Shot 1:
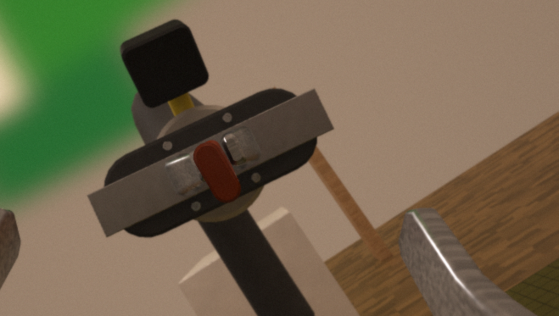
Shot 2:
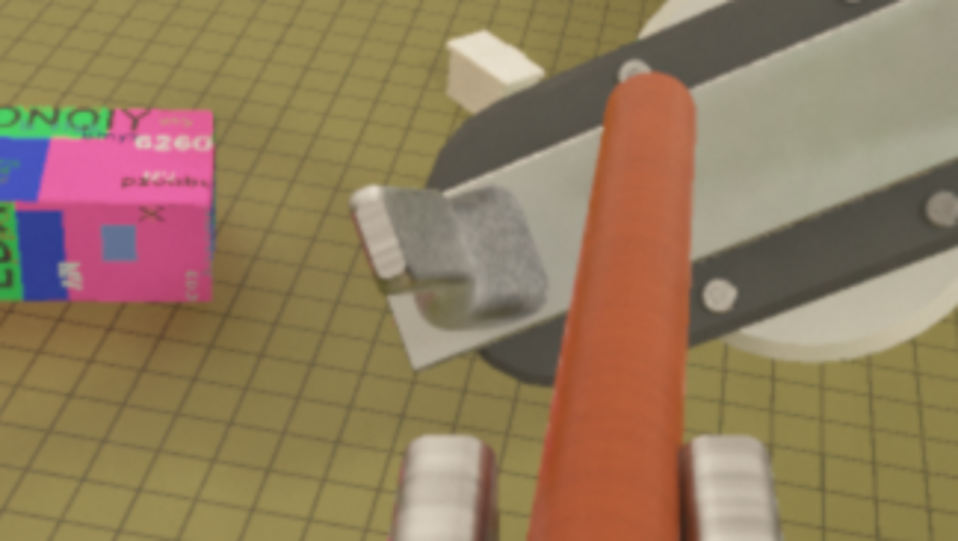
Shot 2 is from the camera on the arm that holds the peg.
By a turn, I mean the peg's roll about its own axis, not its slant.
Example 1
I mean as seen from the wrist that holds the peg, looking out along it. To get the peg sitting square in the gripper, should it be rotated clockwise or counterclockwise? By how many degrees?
counterclockwise, 5.5°
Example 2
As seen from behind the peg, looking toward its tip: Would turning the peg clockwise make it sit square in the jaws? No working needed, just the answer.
no
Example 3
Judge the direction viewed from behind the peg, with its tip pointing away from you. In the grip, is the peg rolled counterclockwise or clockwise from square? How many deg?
clockwise, 5.5°
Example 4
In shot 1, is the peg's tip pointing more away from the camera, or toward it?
toward
